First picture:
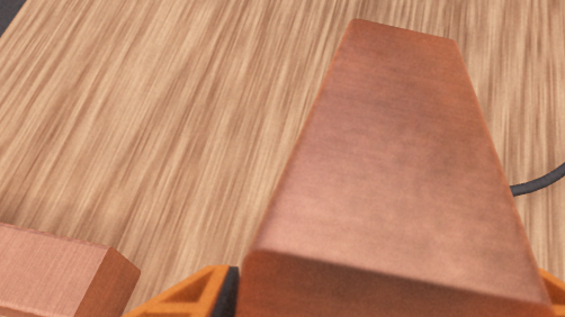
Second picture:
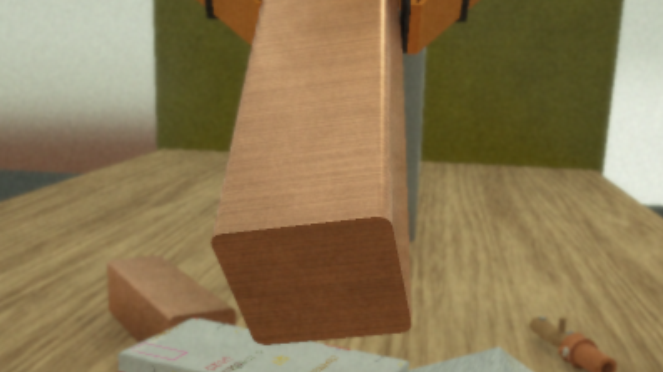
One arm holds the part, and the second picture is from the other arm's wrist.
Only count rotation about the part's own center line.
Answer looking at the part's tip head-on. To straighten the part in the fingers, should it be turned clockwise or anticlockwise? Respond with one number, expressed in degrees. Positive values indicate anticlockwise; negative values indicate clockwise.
-12
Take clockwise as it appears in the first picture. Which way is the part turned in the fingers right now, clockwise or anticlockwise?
Clockwise
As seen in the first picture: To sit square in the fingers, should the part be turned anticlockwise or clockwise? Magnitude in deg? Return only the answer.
Anticlockwise, 12°
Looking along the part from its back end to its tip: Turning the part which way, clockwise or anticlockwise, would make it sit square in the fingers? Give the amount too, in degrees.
Anticlockwise, 12°
